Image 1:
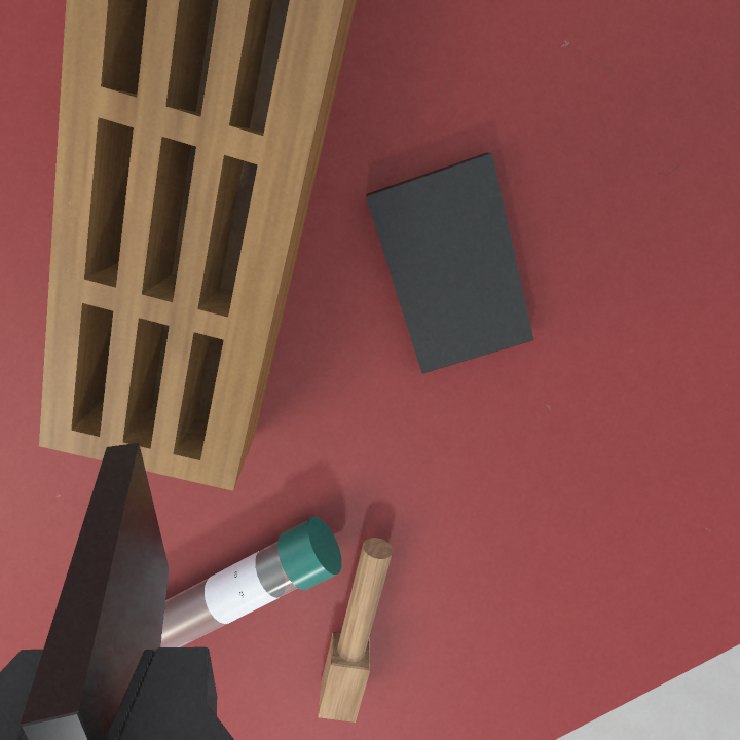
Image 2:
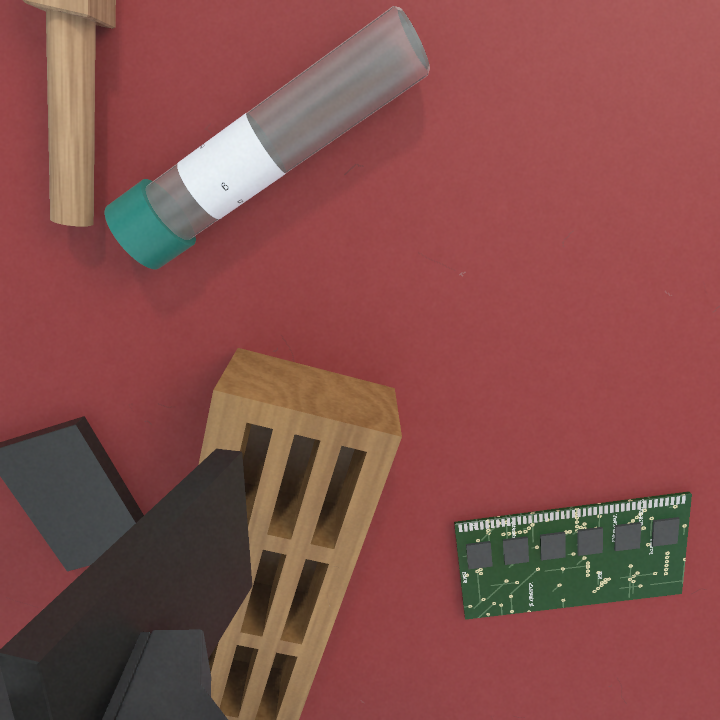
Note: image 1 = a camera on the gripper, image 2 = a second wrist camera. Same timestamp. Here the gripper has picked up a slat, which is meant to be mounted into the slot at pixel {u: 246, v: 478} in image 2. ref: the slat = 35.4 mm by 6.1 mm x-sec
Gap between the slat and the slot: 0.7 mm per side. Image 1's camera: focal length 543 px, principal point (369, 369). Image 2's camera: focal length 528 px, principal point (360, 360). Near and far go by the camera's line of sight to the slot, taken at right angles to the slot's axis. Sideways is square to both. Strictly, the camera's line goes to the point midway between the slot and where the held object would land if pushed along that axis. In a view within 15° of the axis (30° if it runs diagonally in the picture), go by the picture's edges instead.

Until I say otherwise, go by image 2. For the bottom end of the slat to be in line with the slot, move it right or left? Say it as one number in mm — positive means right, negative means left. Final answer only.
-0.4
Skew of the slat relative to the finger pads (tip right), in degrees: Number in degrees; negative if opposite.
14
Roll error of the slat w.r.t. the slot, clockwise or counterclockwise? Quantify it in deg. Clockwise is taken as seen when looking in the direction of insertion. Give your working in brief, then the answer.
Across its tip, its midline runs from (223, 517) to (247, 521)
Matched to the slot, that would run from (223, 514) to (247, 524)
So it's rolled about 17° counterclockwise
Answer: 17° counterclockwise
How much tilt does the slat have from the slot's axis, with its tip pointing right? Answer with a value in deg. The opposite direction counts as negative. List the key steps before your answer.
Tip at (235, 519)
30 mm back along its center line: (158, 617)
If it were straight, that would be at (199, 632)
The difference has a component of 43.4 px left
At about 5.79 px/mm, that's 43.4 / 5.79 = 7.5 mm
Its rear end leans asin(7.5 / 30) = 14° that way, so its tip points right
Answer: 14
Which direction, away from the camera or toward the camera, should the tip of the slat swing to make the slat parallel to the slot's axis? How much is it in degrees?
0°
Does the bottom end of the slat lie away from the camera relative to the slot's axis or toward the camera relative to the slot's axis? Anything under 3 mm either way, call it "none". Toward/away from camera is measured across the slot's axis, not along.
toward
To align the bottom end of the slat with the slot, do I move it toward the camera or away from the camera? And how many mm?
12.4 mm away
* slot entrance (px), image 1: (197, 399)
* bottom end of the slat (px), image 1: (140, 511)
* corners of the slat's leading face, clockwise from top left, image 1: (106, 446), (139, 442), (169, 567), (141, 572)
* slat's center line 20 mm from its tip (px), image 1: (126, 583)
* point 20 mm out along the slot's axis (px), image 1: (172, 437)
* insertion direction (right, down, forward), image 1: [0.00, -0.38, 0.92]
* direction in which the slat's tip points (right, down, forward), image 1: [-0.24, -0.45, 0.86]
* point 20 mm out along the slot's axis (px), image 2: (231, 524)
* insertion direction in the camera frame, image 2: [0.00, -0.38, 0.92]
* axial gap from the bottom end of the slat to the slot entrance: 32.1 mm
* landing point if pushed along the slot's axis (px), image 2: (259, 444)
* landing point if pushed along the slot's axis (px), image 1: (185, 437)
